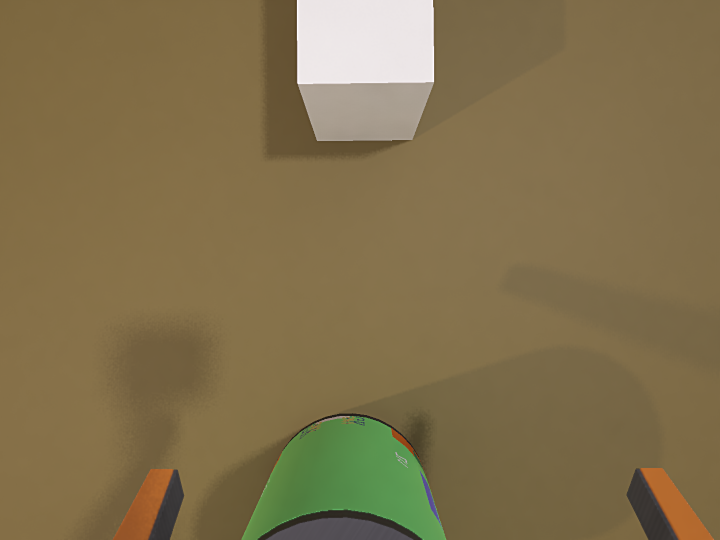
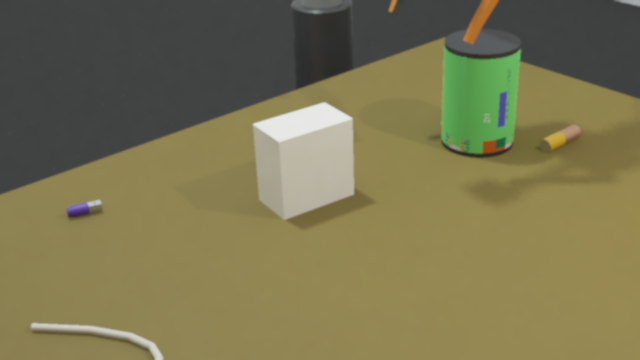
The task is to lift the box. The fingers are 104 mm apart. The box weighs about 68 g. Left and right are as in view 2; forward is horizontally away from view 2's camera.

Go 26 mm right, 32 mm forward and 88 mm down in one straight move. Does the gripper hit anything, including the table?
Yes.
